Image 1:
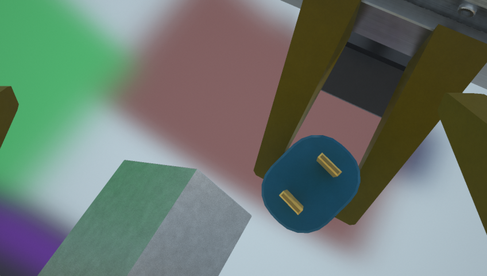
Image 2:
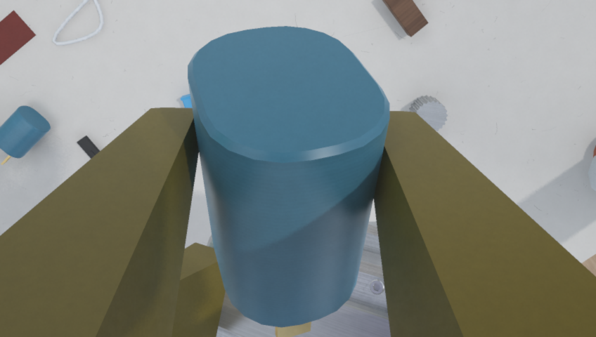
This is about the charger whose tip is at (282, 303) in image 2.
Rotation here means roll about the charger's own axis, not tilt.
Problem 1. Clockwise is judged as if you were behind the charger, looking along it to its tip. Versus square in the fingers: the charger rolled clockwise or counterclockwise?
counterclockwise
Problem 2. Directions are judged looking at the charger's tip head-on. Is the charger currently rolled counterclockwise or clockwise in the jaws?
clockwise
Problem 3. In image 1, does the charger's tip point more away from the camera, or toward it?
toward
